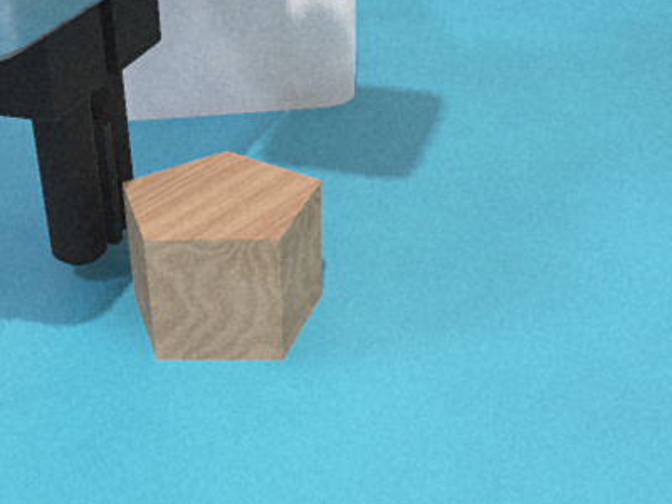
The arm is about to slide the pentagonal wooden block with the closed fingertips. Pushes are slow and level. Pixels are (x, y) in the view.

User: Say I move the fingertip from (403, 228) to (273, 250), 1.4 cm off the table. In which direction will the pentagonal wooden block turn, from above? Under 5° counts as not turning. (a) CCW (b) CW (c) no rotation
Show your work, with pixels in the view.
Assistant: In the view, it goes mostly left.
The center of mass is at (222, 256).
The push's line passes through the center of mass.
Pushing left, through the center of mass, slides it with almost no turn.
Answer: c
